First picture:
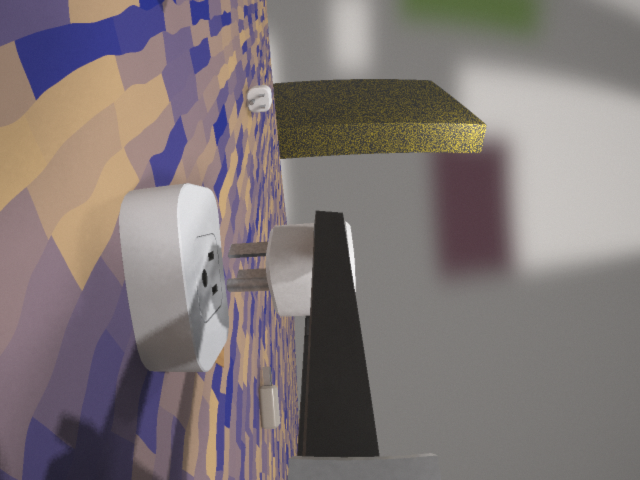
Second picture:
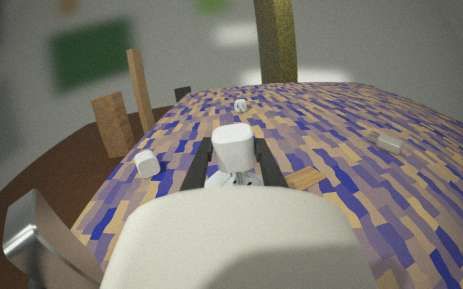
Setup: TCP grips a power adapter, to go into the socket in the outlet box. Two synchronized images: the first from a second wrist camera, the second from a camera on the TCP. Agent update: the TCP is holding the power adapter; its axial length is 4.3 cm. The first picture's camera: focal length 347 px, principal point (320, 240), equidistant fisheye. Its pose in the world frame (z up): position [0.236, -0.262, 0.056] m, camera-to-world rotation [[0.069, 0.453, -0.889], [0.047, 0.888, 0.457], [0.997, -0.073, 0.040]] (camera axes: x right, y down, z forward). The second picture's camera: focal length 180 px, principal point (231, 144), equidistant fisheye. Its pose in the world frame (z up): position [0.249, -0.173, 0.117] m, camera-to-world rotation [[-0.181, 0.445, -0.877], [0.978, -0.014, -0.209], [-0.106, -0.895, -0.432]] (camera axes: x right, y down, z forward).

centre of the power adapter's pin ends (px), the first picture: (230, 273)
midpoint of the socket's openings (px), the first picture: (209, 275)
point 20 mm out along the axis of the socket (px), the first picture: (263, 271)
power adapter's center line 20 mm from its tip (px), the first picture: (285, 270)
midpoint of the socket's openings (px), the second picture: (239, 186)
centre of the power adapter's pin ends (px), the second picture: (239, 178)
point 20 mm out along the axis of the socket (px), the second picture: (237, 166)
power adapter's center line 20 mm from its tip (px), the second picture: (236, 158)
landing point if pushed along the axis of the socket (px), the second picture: (240, 185)
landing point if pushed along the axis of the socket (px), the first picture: (210, 275)

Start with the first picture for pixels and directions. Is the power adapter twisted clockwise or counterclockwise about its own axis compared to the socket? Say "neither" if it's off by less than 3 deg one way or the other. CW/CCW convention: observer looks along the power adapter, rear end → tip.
counterclockwise

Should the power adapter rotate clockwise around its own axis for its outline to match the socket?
yes

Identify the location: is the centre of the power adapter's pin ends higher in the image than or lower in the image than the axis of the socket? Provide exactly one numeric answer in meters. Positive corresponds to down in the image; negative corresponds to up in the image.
-0.0001

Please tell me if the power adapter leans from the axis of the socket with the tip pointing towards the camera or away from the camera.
away
